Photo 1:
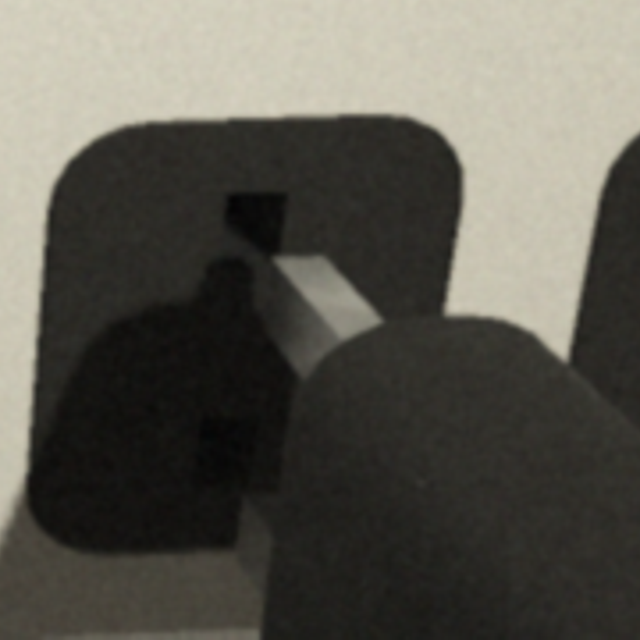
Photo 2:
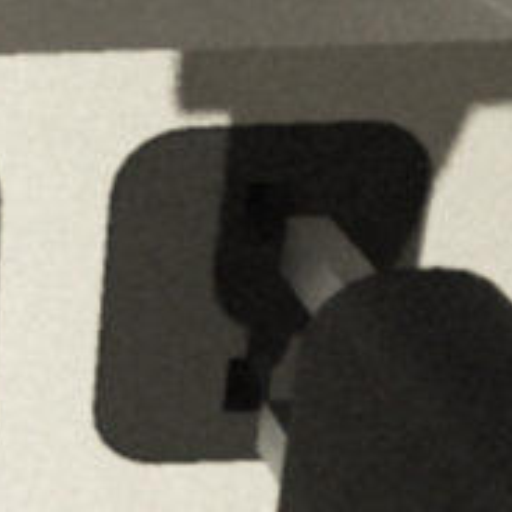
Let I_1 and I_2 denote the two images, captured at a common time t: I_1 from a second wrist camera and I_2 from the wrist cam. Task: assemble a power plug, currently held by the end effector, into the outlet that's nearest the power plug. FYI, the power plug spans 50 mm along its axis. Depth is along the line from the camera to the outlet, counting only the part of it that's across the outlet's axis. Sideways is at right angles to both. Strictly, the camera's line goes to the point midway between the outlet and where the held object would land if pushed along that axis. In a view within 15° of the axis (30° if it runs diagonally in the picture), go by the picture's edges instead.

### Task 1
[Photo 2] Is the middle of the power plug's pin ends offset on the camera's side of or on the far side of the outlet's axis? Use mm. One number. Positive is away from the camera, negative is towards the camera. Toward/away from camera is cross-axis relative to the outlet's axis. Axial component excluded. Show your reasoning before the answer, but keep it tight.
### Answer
Photo 2: tip at (288, 333), outlet at (258, 300)
Photo 1: tip at (274, 407), outlet at (238, 345)
Let g be the gap along the axis, d the offset away from photo 2's camera, and s the offset to the right in photo 2
s ≈ 0.6 mm
In photo 2 it looks 3.8 mm out along the axis: 0.71 g + 0.7 d = 3.8
In photo 1 it looks 4.9 mm out along the axis: 0.71 g - 0.71 d - 0.01 s = 4.9
Solving: g = 6.1 mm, d = -0.8 mm
=> -0.8

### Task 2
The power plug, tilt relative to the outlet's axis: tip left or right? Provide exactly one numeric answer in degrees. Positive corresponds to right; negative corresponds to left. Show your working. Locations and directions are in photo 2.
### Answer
Tip at (288, 333)
10 mm back along its center line: (343, 410)
If it were straight, that would be at (343, 410)
The difference has a component of 0.6 px left
At about 10.79 px/mm, that's 0.6 / 10.79 = 0.1 mm
Its tail end leans asin(0.1 / 10) = 1° that way, so its tip points right
=> +1

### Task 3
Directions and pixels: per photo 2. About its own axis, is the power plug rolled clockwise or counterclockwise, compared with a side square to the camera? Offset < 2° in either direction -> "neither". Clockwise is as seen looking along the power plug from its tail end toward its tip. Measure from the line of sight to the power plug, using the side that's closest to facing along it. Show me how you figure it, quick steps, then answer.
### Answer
Across its tip, its midline runs from (269, 334) to (307, 332)
Square to the camera, that would run from (271, 343) to (305, 323)
So it's rolled about 35° clockwise
=> Clockwise
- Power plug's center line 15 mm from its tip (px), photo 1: (386, 558)
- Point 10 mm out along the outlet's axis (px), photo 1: (302, 431)
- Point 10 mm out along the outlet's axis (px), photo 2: (307, 370)
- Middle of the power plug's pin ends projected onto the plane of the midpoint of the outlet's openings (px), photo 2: (259, 292)
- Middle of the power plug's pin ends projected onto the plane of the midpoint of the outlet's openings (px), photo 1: (237, 355)
